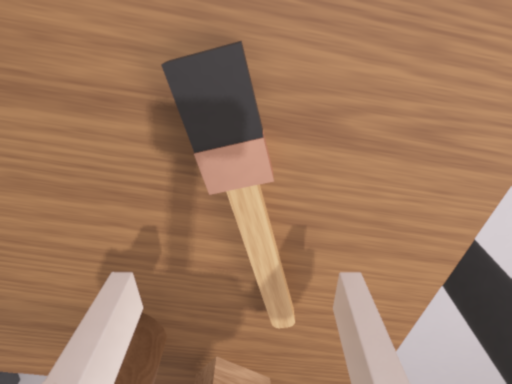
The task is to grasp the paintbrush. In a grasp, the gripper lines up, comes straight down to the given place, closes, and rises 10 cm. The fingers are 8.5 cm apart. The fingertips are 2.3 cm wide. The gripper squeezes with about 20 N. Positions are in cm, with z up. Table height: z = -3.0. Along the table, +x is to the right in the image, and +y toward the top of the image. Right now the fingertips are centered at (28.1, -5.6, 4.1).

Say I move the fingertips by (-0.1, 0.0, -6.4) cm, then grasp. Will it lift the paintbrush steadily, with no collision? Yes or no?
Yes

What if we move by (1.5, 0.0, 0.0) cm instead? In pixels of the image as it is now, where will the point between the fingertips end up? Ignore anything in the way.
(270, 291)

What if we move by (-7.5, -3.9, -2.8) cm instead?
(111, 297)

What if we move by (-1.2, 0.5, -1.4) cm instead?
(212, 259)

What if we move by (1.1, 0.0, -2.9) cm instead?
(262, 245)

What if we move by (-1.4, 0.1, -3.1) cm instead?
(213, 242)

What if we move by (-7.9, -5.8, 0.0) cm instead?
(91, 365)
